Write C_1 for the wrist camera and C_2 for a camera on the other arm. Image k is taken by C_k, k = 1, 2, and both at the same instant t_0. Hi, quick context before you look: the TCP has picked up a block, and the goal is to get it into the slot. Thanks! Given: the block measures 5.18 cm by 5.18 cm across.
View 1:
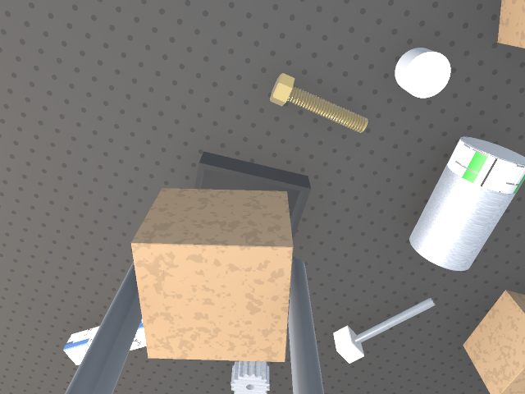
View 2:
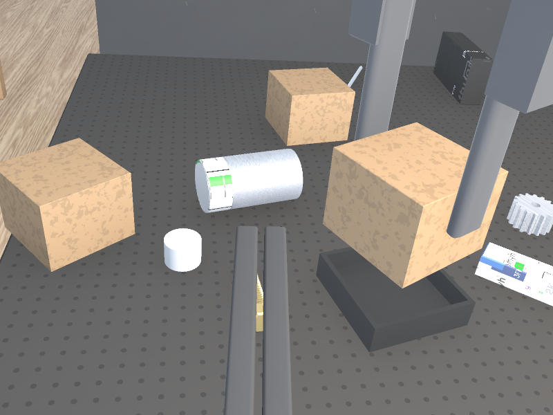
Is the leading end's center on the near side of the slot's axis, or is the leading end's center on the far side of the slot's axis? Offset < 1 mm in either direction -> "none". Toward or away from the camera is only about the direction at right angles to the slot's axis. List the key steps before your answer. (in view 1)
View 1: leading end at (225, 242), slot at (243, 223)
View 2: leading end at (401, 236), slot at (394, 276)
Let g be the gap along the axis, d the offset away from view 1's camera, and s the offset to the right in view 1
s ≈ -7.2 mm
In view 1 it looks 8.9 mm out along the axis: 0.53 g + 0.85 d + 0.03 s = 8.9
In view 2 it looks 18.9 mm out along the axis: 0.78 g + 0.46 d + 0.42 s = 18.9
Solving: g = 34.5 mm, d = -10.8 mm
So: near side

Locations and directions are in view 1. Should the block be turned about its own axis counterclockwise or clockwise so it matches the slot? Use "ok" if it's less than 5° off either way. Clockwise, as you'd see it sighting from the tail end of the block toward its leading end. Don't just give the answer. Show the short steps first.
Across its leading end, its midline runs from (167, 240) to (283, 243)
Matched to the slot, that would run from (167, 229) to (281, 254)
So it's rolled about 13° counterclockwise
So: clockwise

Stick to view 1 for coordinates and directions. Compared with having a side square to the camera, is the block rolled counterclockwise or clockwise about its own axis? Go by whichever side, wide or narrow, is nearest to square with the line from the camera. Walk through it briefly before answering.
Across its leading end, its midline runs from (167, 240) to (283, 243)
Square to the camera, that would run from (167, 232) to (282, 251)
So it's rolled about 9° counterclockwise
So: counterclockwise

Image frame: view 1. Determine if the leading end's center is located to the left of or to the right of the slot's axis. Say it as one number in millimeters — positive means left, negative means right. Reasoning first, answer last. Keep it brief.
Leading end at (225, 242), slot at (243, 223)
Gap along the axis ≈ 34.1 mm
Pushed straight in, it lands at (231, 204)
Its miss has a component of 13.7 px left
Scale that way ≈ 1.89 px/mm
Offset = 13.7 / 1.89 = 7.2 mm
So: 7.2

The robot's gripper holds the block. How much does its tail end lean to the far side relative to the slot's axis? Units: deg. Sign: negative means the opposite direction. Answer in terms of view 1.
-1

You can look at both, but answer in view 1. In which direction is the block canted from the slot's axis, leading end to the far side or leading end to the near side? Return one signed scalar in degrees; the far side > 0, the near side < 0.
1

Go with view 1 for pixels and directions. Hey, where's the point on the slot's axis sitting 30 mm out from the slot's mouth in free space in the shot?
(239, 257)

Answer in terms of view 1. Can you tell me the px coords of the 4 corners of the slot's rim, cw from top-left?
(203, 168), (304, 192), (277, 271), (186, 252)

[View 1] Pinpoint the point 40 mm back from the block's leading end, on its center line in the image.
(214, 305)

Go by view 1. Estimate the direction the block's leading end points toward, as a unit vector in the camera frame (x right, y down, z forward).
[0.02, -0.44, 0.90]

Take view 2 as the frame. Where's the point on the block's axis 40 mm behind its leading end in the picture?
(419, 161)

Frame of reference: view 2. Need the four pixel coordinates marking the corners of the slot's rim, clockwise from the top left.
(326, 255), (408, 238), (468, 300), (377, 323)

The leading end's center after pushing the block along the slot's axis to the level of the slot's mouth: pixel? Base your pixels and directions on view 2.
(386, 291)

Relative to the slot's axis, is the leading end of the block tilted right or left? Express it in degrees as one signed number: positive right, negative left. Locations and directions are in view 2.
1
